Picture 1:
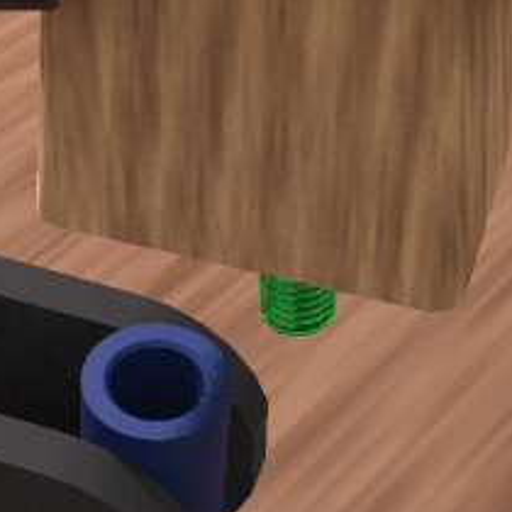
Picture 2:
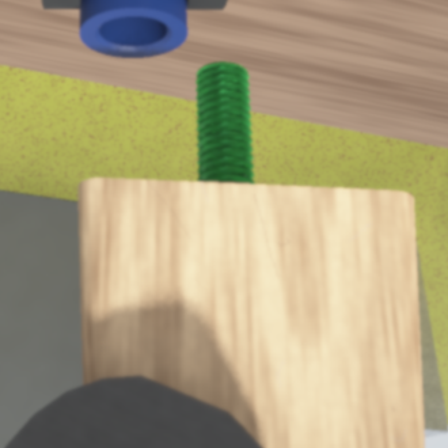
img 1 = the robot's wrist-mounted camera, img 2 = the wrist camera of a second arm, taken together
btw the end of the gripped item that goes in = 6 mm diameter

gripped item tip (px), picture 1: (297, 310)
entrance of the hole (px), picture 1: (156, 379)
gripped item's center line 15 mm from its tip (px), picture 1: (298, 167)
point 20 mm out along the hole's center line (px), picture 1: (164, 180)
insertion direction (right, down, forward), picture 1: [-0.05, 0.82, 0.57]
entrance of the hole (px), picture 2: (133, 34)
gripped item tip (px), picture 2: (222, 73)
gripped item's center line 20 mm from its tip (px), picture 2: (228, 250)
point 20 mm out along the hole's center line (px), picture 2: (135, 223)
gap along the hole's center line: 0.06 cm
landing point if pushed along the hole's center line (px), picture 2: (221, 68)
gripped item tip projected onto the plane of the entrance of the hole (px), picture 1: (296, 315)

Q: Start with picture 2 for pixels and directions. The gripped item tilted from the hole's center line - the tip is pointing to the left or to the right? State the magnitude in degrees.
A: 2° right

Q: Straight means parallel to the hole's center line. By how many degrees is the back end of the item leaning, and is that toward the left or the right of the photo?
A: 2°, toward the left.

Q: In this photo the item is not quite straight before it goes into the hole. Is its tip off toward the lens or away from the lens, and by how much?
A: Away from the lens, 4°

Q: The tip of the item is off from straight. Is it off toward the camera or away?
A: away

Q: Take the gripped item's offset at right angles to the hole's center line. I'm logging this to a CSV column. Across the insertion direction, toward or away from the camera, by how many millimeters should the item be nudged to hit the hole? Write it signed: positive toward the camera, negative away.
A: 8.8

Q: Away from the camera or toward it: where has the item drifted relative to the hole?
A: Away from it

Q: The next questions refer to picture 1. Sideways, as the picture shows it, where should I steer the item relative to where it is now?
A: Further left

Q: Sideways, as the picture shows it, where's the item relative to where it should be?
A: Too far right

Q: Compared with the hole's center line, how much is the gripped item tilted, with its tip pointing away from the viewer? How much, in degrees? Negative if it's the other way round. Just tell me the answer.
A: 1

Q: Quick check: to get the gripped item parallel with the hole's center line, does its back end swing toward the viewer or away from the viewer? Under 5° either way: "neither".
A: neither
